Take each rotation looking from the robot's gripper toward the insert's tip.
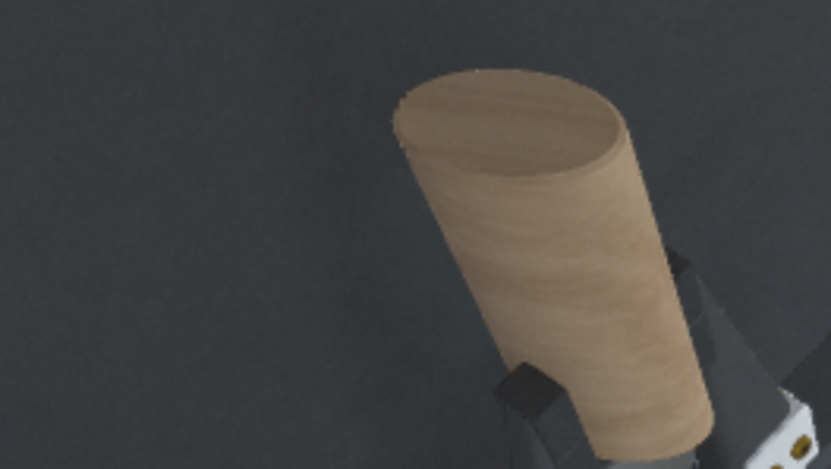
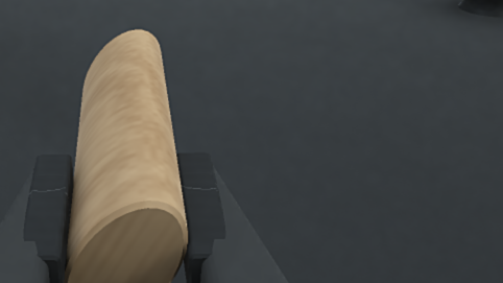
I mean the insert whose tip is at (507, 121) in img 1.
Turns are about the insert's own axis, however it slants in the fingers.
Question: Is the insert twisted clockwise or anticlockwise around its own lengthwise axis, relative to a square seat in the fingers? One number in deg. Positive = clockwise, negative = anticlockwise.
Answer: 27

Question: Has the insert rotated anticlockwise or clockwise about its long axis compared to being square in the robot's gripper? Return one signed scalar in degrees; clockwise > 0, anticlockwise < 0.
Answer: 27
